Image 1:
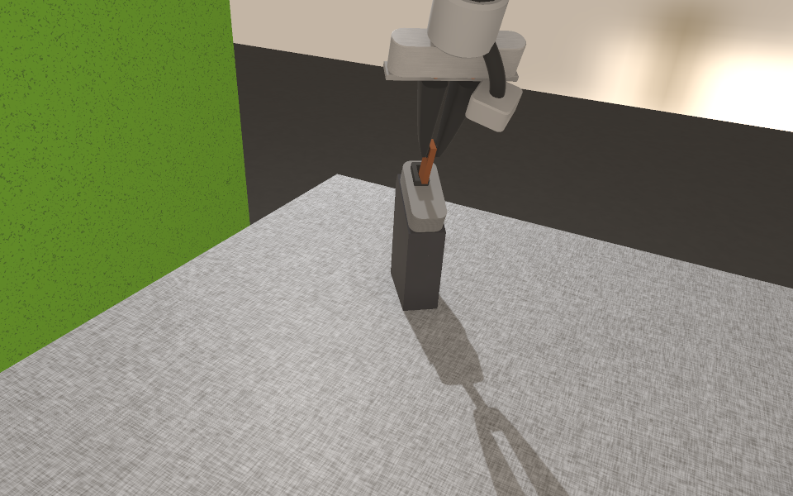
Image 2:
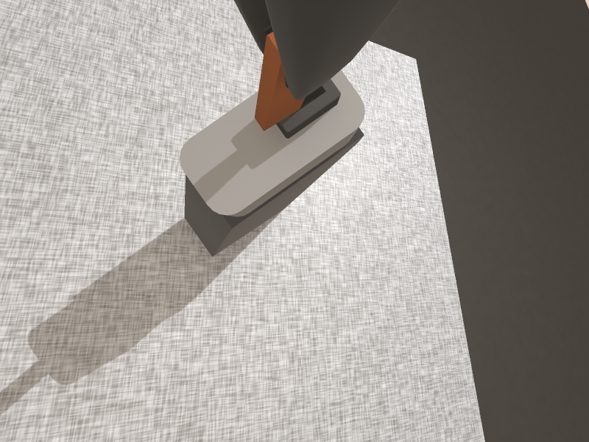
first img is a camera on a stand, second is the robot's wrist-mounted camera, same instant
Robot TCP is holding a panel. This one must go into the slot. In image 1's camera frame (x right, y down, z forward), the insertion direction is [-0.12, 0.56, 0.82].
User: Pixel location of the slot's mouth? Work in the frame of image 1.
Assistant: [420, 171]
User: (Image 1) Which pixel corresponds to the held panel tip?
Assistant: [422, 178]
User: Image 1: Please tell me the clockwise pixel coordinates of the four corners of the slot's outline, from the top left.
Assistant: [416, 165], [422, 165], [425, 177], [418, 177]
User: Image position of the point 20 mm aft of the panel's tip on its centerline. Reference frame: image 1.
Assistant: [426, 163]
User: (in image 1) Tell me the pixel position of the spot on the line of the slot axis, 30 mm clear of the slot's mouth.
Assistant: [425, 151]
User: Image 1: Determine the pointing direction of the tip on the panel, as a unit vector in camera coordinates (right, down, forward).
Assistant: [-0.17, 0.70, 0.69]
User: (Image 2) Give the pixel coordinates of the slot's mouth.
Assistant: [303, 97]
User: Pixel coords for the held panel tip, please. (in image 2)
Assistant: [277, 113]
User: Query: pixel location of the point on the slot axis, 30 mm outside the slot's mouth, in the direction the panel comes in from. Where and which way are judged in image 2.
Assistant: [307, 51]
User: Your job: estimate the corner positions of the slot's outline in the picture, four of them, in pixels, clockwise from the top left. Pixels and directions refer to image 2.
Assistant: [280, 103], [316, 78], [326, 91], [289, 116]
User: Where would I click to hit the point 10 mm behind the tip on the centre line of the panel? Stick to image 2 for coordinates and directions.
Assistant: [281, 101]
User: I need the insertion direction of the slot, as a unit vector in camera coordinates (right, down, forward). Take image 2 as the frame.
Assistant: [-0.02, 0.01, 1.00]
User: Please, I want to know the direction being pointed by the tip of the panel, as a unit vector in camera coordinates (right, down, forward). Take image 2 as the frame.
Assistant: [-0.21, 0.06, 0.98]
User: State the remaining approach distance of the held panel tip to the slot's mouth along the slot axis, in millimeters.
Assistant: 2.0 mm
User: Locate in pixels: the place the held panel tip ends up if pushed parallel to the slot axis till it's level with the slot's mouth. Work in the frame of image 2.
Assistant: [277, 115]
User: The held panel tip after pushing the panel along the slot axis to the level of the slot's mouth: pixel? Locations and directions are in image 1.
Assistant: [422, 180]
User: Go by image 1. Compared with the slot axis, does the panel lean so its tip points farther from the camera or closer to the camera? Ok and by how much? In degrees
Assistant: 11° closer
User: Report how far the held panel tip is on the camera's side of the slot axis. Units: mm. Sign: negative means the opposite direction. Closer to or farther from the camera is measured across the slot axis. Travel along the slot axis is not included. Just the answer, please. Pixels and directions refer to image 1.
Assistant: 12.2
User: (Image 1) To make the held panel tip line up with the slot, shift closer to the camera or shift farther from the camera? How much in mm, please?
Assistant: 12.2 mm farther
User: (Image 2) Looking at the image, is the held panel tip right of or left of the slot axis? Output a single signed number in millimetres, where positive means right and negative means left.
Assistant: -10.5
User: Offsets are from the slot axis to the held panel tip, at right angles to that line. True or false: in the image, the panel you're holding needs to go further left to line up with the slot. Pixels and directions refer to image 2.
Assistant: False
